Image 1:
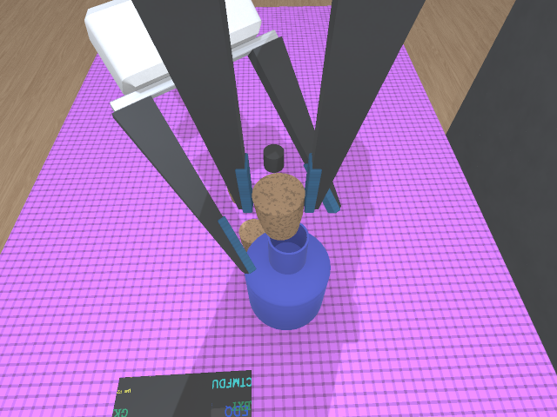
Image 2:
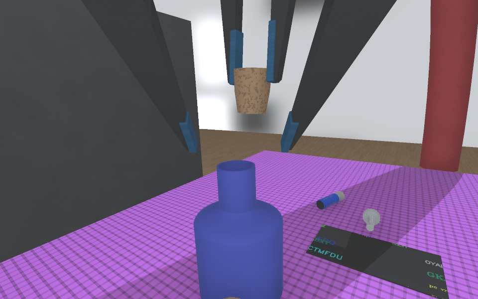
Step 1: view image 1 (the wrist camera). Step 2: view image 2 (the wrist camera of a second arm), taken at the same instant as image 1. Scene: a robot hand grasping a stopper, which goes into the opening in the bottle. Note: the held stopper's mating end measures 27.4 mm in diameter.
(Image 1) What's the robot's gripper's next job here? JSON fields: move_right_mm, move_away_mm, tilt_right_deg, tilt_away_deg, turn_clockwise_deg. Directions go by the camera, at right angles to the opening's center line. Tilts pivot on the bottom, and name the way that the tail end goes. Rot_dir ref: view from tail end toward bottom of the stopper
{"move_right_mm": 5.2, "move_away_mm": 16.0, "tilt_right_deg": 3, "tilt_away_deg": 1, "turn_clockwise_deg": 0}
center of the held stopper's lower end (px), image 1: (281, 224)
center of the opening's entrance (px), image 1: (288, 236)
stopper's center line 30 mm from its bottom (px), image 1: (278, 196)
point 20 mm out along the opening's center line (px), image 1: (289, 221)
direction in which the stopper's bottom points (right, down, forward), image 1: [0.05, 0.56, 0.82]
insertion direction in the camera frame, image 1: [0.00, 0.58, 0.81]
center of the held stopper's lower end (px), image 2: (251, 112)
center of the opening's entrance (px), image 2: (235, 165)
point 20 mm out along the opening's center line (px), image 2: (234, 140)
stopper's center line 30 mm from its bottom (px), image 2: (252, 72)
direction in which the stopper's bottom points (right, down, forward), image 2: [-0.01, 0.97, 0.24]
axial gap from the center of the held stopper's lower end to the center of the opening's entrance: 40.4 mm
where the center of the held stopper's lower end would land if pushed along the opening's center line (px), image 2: (253, 161)
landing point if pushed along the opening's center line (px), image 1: (280, 255)

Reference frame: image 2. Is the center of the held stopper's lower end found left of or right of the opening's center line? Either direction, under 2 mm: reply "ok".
right
